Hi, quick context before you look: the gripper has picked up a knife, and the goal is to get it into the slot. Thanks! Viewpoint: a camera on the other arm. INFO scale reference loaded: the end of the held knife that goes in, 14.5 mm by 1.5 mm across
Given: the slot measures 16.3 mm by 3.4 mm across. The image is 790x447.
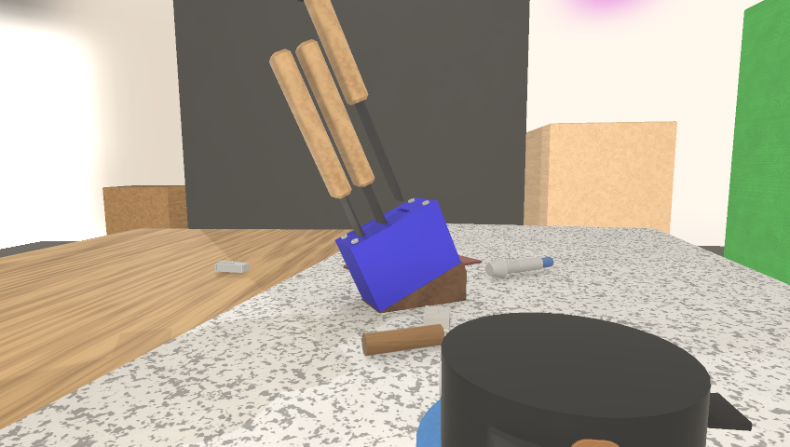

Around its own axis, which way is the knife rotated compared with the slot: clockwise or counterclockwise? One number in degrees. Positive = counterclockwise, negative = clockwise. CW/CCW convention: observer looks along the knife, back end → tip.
-3
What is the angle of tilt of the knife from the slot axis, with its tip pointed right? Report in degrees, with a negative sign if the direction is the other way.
0
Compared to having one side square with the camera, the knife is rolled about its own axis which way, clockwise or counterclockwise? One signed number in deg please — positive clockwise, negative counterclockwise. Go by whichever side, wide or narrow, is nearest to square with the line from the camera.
-19
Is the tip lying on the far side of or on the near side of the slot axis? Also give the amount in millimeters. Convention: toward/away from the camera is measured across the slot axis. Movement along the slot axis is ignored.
Can't tell exactly from this view: somewhere between 10.0 mm to the near side and 2.0 mm to the far side. I'd look again from closer, or from another side.
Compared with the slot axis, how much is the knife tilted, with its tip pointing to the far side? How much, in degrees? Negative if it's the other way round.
0
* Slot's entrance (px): [402, 210]
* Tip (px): [399, 200]
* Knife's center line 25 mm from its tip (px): [384, 165]
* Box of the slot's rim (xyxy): [395, 208, 410, 212]
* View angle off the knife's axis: 76 degrees
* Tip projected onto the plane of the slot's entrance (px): [403, 210]
